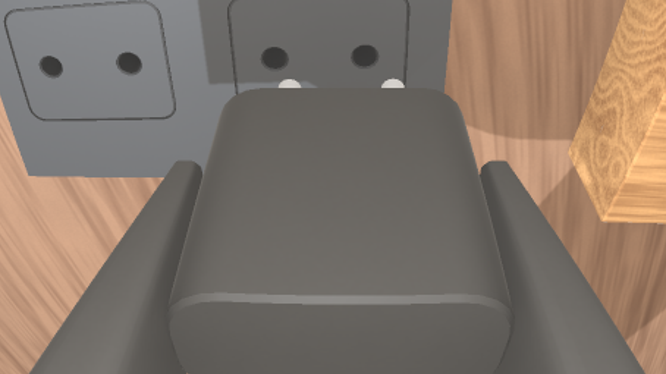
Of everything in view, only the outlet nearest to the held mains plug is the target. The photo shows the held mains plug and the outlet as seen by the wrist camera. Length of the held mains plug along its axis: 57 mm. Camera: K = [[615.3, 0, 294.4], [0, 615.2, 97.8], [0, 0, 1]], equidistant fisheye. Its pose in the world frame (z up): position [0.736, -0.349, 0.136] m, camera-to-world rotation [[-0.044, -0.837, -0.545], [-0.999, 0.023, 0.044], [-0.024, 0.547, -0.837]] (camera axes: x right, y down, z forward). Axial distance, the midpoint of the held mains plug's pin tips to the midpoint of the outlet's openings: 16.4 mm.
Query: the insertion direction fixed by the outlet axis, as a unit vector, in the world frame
[0.00, 0.00, -1.00]
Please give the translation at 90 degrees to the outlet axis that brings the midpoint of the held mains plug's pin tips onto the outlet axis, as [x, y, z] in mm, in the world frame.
[-2.9, 3.9, 0.0]
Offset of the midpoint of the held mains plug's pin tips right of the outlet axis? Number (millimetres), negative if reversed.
4
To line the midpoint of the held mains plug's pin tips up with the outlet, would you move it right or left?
Left
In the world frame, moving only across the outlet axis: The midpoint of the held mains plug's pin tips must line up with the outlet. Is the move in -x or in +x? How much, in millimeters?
-x, 3 mm
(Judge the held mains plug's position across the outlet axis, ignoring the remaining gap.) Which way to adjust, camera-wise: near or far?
Far.
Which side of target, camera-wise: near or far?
Near.
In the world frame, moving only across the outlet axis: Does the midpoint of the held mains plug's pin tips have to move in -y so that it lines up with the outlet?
No
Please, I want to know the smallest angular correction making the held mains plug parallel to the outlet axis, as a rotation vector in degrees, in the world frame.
[2, 0, 0]
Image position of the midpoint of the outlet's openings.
(319, 58)
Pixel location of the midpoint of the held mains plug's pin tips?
(341, 87)
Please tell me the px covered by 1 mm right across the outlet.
4.8
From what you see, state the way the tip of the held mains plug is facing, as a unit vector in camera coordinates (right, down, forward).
[0.06, -0.54, 0.84]
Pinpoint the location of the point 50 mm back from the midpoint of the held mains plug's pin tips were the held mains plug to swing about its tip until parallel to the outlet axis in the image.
(355, 307)
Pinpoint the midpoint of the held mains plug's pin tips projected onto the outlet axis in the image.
(320, 101)
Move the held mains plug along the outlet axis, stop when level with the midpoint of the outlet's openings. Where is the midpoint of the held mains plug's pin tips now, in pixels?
(338, 45)
